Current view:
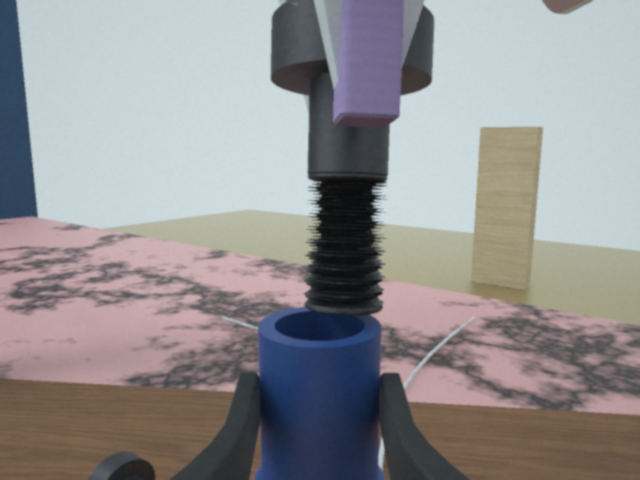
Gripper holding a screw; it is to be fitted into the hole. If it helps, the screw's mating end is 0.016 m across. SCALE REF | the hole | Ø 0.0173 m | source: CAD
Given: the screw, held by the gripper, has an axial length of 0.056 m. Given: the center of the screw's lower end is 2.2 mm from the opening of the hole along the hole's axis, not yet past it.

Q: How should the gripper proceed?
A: Swing the screw's upper end 7° towards the camera, pivoting on its lower end. Shift the screw 4.6 mm left and 3.4 mm towards the camera. Then slide it straight in.
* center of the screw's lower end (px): [343, 308]
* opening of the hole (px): [319, 324]
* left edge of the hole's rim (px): [274, 324]
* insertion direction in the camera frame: [0.00, 0.98, 0.19]
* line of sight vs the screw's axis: 80°
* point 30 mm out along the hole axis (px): [319, 164]
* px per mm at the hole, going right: 5.3
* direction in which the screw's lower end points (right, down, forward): [-0.03, 1.00, 0.07]
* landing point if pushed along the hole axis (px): [343, 318]
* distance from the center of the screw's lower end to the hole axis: 5.7 mm
